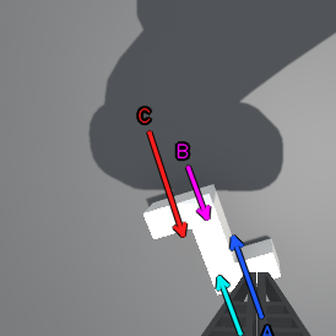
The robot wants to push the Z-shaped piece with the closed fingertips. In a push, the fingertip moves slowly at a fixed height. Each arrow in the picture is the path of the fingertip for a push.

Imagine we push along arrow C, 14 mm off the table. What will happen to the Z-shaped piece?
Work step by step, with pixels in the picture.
The push goes from (149, 132) to (182, 234).
In the picture, it goes mostly down.
The center of mass is at (215, 238).
The push's line passes left of the center of mass.
Pushing down, left of the center of mass, turns it counterclockwise.
Answer: It slides, and turns counterclockwise by about 15° (seen from above).
